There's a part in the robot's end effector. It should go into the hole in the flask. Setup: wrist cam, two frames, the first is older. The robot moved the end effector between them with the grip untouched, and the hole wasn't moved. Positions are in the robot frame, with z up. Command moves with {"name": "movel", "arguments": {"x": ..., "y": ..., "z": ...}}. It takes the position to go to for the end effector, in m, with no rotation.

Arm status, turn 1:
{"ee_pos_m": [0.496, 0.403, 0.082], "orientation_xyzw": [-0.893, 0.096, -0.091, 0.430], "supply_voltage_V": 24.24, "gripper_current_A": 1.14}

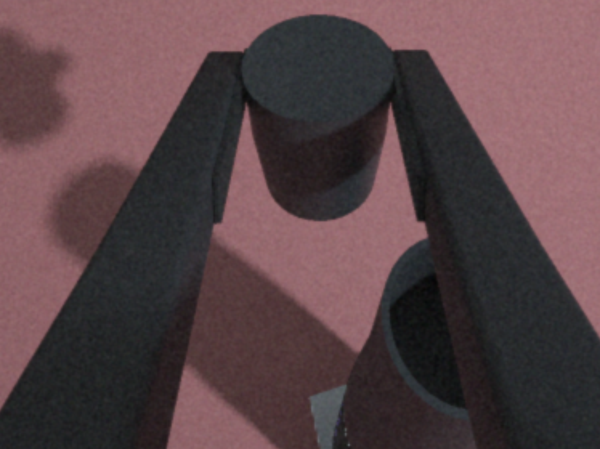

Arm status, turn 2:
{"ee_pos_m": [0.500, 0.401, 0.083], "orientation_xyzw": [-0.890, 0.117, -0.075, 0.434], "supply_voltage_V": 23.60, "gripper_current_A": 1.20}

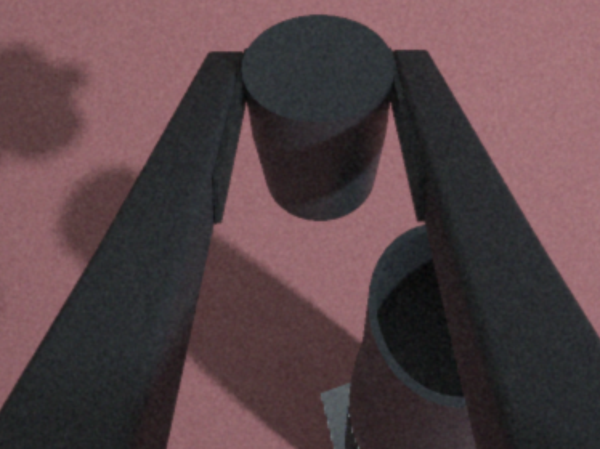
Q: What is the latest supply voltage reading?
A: 23.60 V
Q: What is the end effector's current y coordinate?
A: 0.401
